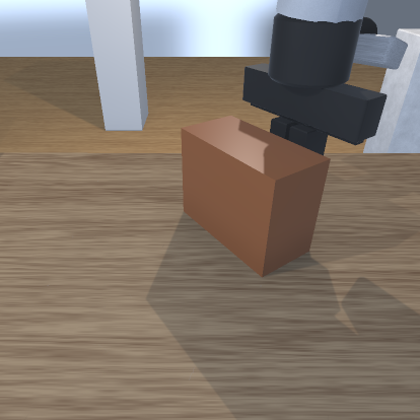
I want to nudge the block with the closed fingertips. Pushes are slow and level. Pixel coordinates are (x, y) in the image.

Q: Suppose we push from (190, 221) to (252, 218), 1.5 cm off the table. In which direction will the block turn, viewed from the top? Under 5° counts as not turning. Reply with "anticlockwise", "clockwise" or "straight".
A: straight

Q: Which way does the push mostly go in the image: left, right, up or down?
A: right
